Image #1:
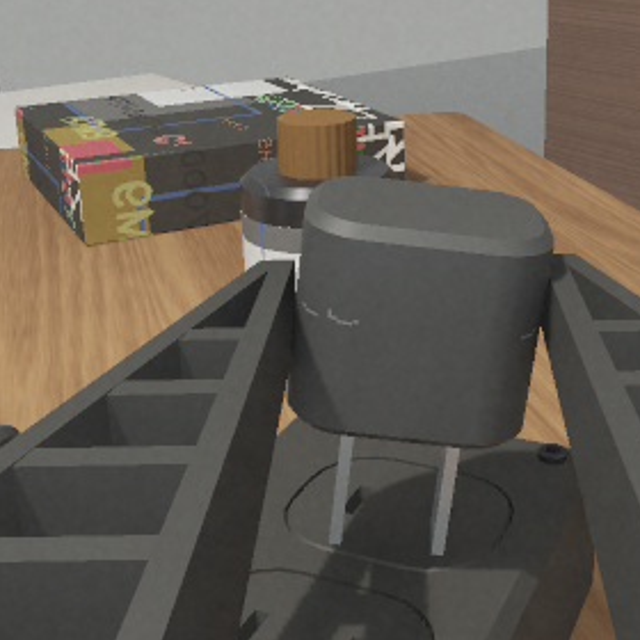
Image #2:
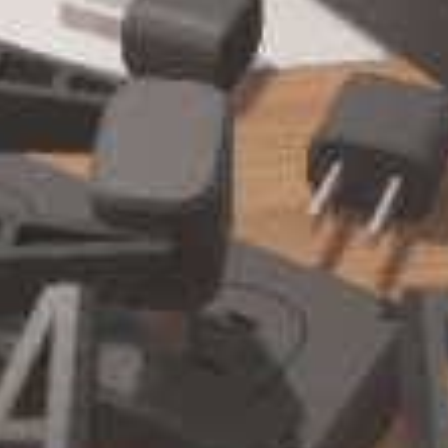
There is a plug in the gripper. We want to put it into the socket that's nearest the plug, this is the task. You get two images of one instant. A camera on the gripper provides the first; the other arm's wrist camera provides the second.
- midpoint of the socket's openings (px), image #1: [398, 509]
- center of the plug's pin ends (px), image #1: [386, 536]
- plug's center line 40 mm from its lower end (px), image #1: [426, 240]
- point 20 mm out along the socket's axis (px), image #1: [396, 374]
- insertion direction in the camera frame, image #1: [0.02, 0.96, 0.29]
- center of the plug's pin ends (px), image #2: [172, 321]
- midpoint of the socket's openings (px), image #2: [225, 341]
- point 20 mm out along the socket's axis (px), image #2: [228, 254]
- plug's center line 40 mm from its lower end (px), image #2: [162, 157]
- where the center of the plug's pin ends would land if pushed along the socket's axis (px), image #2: [172, 330]
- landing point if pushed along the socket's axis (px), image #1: [386, 550]

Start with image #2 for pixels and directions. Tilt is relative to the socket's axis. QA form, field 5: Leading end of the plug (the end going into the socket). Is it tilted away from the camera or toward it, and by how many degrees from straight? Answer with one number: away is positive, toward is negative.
7.6°

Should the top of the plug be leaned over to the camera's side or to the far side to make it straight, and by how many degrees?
To the far side, 7.6 degrees.

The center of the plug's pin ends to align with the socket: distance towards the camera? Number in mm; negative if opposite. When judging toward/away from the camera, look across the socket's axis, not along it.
+2.6

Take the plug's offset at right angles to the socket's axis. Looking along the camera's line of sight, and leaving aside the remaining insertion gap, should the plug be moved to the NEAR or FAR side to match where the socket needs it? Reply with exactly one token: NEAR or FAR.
NEAR

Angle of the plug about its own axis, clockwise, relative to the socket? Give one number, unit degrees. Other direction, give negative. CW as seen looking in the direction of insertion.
-22.7

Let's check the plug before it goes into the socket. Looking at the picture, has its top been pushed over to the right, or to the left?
Left

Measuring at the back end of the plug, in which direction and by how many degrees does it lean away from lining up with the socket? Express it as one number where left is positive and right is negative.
+2.3°

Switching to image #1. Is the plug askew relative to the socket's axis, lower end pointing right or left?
left
